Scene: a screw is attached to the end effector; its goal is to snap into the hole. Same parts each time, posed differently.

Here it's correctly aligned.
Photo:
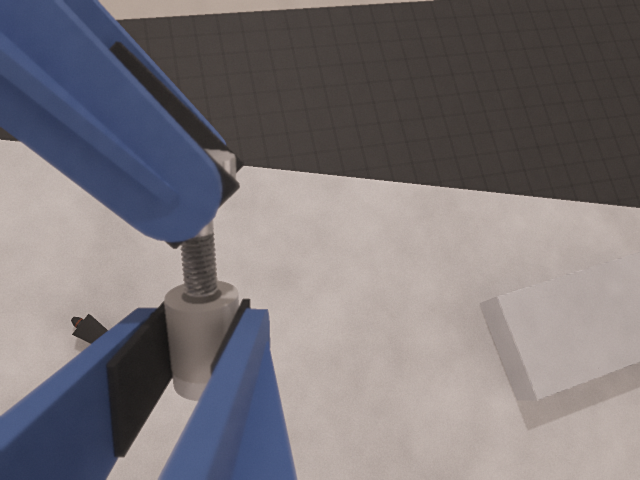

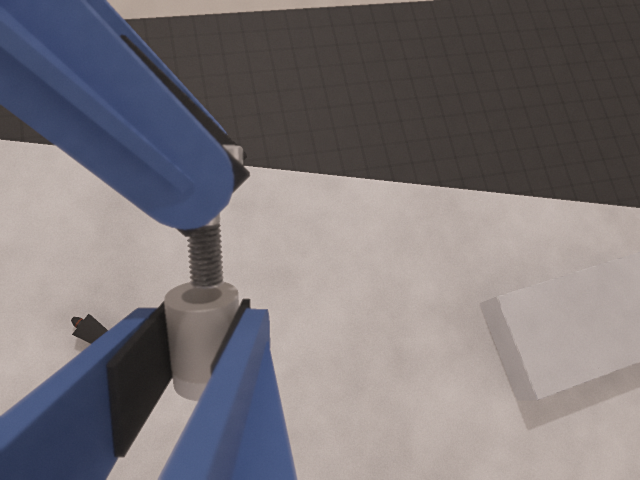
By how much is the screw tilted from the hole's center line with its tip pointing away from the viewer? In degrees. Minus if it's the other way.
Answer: -7

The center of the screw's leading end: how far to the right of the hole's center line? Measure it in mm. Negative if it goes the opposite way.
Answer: 1

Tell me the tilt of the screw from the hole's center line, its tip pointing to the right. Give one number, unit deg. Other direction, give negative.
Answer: -1

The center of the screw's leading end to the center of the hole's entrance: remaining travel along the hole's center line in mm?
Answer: 3 mm

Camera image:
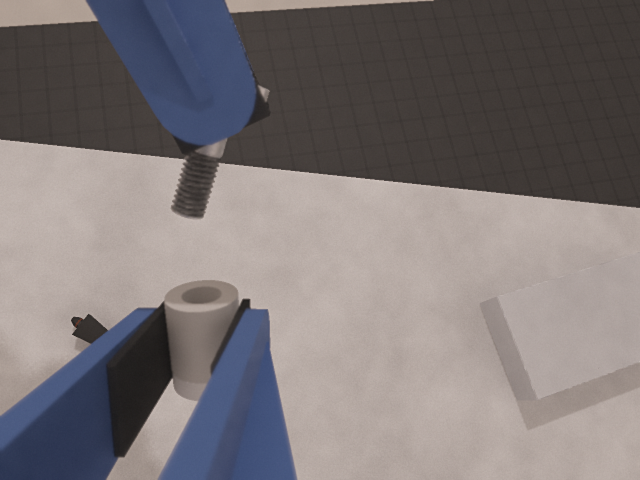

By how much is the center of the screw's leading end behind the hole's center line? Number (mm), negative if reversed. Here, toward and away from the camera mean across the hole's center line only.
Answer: 2

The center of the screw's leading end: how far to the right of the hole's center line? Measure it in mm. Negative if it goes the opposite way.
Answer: -2

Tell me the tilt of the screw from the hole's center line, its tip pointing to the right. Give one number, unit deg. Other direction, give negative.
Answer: -19

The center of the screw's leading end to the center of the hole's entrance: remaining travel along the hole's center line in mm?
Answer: 20 mm

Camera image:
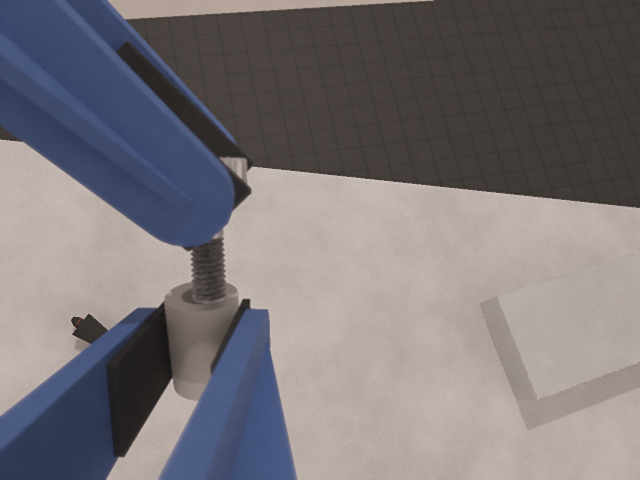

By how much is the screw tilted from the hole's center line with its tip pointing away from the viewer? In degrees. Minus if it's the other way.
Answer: -8

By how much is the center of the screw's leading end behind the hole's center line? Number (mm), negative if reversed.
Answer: -4

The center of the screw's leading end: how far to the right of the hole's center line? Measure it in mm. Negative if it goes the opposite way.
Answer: 2

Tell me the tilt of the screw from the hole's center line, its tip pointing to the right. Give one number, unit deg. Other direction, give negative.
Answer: -1

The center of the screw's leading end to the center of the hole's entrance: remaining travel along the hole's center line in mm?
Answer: 1 mm

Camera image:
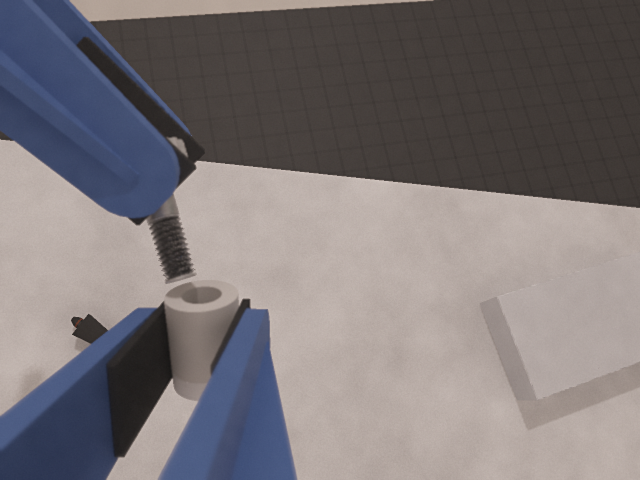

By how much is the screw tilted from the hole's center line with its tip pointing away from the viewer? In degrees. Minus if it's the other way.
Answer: -26

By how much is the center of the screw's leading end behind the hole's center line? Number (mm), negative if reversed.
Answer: 2

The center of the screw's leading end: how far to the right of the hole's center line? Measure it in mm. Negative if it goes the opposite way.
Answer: -4

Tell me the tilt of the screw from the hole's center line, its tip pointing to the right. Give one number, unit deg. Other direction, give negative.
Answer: 11

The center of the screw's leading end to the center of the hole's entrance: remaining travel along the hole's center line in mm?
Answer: 4 mm

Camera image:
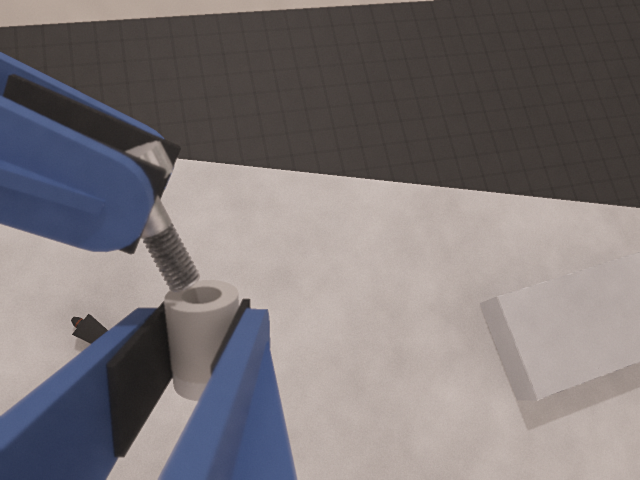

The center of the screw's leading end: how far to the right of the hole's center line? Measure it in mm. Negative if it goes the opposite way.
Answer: -3

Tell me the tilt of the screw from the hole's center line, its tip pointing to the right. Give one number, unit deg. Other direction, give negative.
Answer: 21

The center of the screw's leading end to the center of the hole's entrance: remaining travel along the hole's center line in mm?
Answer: 3 mm

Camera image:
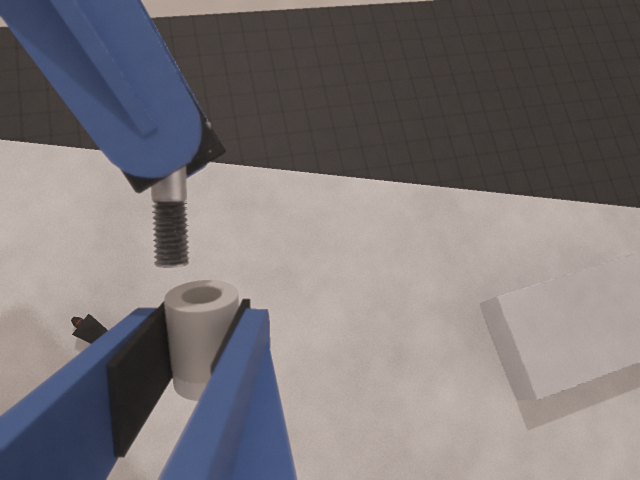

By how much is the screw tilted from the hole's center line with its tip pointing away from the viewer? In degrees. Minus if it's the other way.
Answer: -11

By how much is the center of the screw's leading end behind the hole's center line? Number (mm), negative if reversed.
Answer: -1

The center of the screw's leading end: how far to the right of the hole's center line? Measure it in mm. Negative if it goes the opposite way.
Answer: -6

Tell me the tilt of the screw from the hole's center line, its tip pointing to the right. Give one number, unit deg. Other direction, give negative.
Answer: -3

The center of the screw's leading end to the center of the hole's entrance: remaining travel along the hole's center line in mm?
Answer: 9 mm

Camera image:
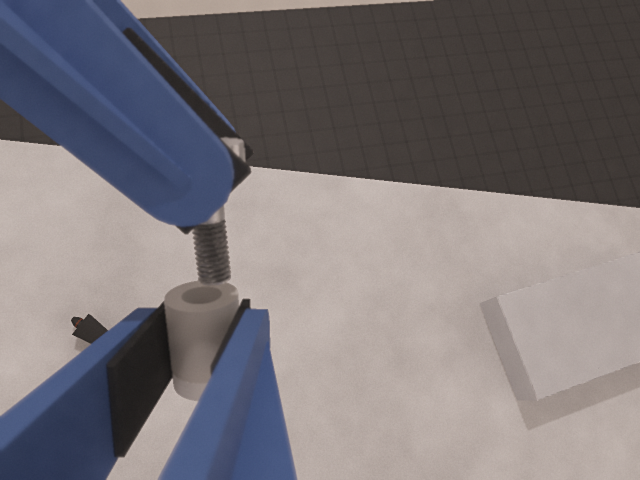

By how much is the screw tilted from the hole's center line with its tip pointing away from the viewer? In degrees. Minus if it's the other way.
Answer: -2

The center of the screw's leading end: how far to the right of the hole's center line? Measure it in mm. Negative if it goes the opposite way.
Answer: 3

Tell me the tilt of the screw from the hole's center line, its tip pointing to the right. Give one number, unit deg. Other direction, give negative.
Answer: 2

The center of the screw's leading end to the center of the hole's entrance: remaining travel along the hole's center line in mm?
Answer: 4 mm
